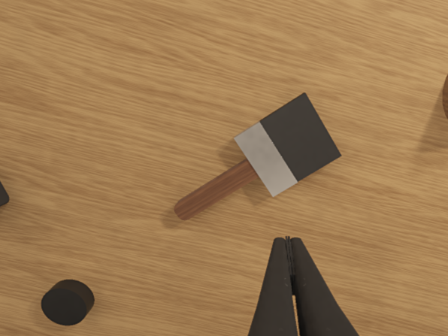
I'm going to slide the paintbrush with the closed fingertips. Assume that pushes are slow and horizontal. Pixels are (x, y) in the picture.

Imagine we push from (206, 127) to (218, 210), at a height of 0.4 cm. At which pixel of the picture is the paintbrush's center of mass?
(264, 160)

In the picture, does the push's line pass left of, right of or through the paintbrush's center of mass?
Left of it

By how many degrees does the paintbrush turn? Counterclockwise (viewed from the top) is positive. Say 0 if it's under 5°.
21
